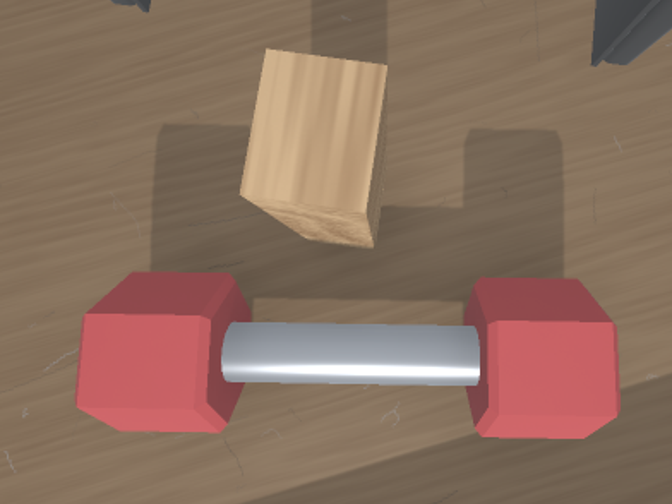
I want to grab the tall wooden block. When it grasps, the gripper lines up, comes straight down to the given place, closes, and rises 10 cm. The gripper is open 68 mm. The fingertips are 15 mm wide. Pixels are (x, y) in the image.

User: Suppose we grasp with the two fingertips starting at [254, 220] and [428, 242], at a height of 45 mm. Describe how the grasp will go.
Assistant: It's held firmly, and lifts cleanly.
